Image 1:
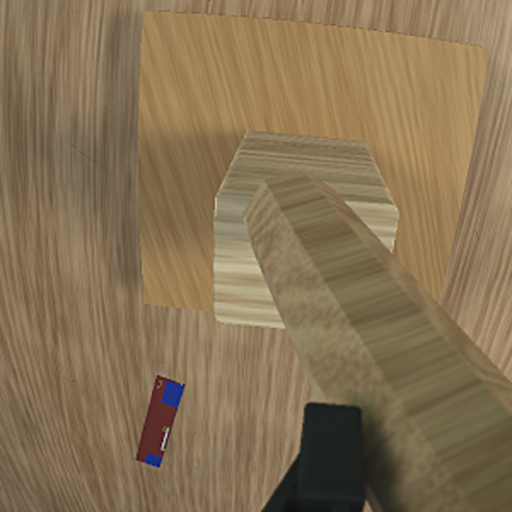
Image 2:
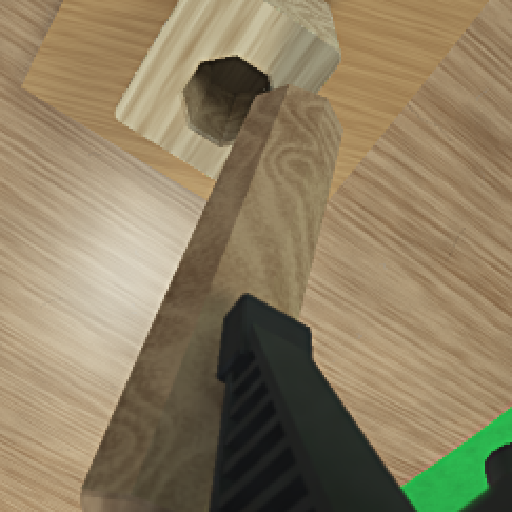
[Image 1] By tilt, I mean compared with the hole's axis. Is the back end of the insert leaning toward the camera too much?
No
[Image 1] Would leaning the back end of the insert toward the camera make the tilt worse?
No
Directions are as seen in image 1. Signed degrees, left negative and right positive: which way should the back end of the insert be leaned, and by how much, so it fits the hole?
-16°
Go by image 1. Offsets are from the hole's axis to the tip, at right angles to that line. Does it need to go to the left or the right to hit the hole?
right
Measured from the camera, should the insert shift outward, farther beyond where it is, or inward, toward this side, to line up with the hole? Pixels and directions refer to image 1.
Outward
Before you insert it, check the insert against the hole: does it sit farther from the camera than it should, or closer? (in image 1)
Closer
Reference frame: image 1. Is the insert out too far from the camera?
No
